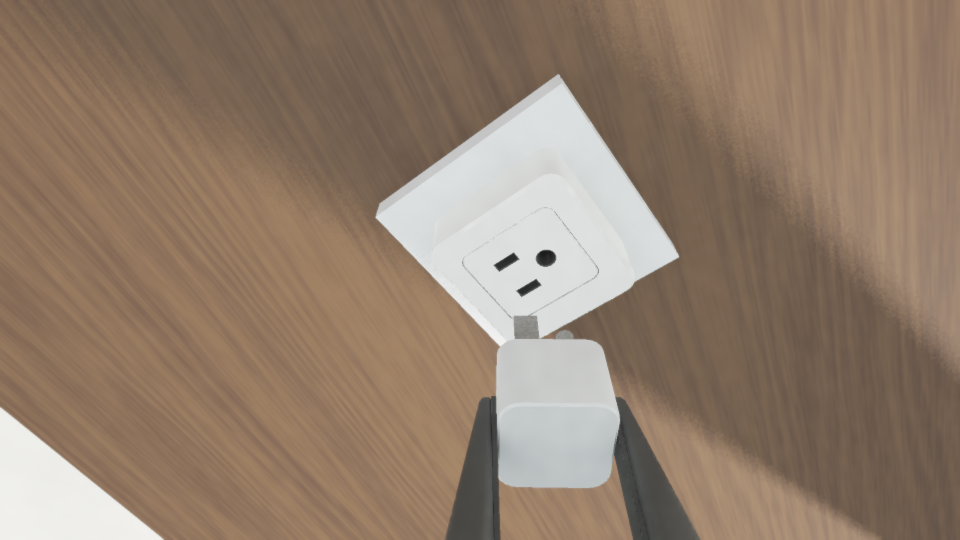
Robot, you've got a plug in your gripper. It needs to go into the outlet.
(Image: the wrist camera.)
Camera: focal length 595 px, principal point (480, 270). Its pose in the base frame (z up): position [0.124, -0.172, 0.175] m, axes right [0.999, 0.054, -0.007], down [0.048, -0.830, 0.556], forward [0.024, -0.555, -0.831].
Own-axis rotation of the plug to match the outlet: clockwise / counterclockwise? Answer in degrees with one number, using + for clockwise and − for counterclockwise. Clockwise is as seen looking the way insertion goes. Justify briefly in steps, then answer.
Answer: Across its tip, its midline runs from (513, 335) to (572, 336)
Matched to the outlet, that would run from (518, 349) to (568, 321)
So it's rolled about 37° clockwise
Final answer: -37

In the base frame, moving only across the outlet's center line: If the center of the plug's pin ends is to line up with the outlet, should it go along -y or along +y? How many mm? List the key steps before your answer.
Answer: Move right ≈ -1.1 mm, along [0.98, 0.20, 0.00]
Move farther from the camera ≈ -0.1 mm, along [0.20, -0.98, 0.00]
y: -1.1 × 0.2 + -0.1 × -0.98 = -0.1 mm
Final answer: 0.1 mm -y

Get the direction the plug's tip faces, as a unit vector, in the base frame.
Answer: [0.01, -0.03, -1.00]

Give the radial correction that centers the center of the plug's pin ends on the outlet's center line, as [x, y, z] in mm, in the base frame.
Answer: [-1.1, -0.1, 0.0]

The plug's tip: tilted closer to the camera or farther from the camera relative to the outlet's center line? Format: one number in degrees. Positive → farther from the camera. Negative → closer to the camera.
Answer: 2

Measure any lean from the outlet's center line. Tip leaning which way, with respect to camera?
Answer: Away from the camera.
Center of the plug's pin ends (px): (542, 335)
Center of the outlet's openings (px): (530, 267)
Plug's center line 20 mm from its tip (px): (548, 386)
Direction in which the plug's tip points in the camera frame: [0.02, -0.53, 0.85]
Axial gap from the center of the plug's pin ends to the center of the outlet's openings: 34.1 mm
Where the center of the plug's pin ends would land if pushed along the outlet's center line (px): (534, 267)
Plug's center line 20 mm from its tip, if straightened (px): (549, 388)
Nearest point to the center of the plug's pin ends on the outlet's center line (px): (538, 335)
